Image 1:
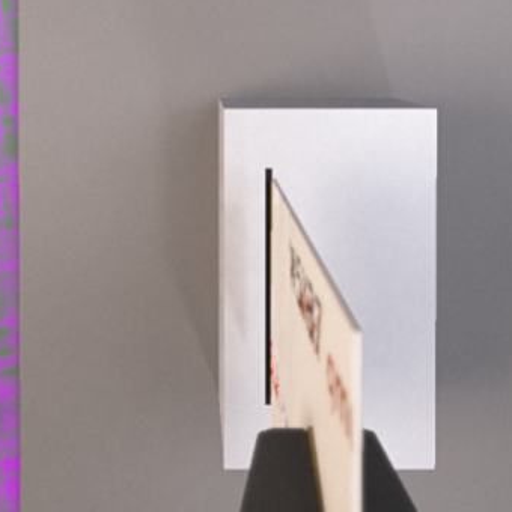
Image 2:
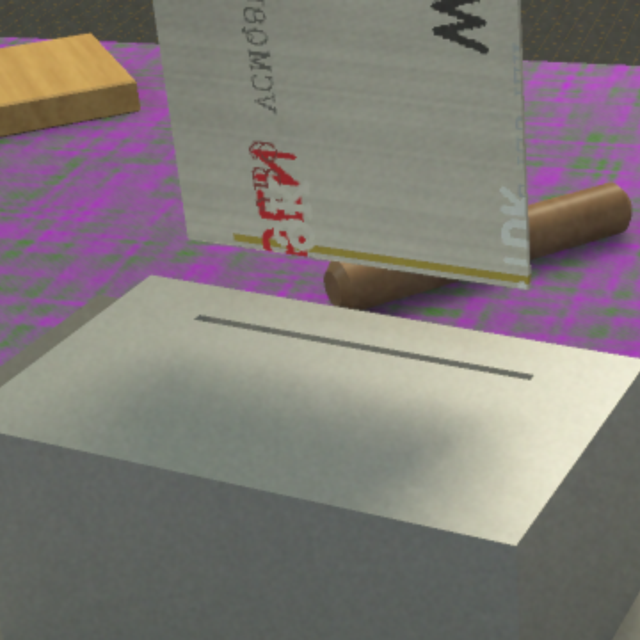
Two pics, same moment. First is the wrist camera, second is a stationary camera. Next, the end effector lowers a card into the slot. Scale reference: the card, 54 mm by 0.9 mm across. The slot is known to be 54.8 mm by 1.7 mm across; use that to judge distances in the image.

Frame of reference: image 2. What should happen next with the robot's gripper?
It's lined up and straight, so guide it straight in.
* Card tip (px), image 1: (273, 305)
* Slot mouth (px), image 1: (268, 286)
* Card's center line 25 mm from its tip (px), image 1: (286, 352)
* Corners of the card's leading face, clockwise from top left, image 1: (271, 185), (275, 185), (275, 424), (270, 424)
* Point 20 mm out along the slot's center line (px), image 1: (277, 317)
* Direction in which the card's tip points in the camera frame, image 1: [0.00, -0.03, 1.00]
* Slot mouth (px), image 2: (357, 346)
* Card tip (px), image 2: (352, 262)
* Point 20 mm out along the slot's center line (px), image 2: (347, 219)
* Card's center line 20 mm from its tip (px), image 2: (340, 128)
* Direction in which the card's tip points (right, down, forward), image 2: [0.04, 0.86, 0.51]
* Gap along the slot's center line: 13.3 mm
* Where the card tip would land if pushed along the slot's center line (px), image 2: (360, 345)
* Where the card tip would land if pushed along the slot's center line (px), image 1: (267, 285)
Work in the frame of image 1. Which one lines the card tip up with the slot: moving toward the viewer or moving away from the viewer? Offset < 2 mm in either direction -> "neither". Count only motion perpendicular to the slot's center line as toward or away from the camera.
neither
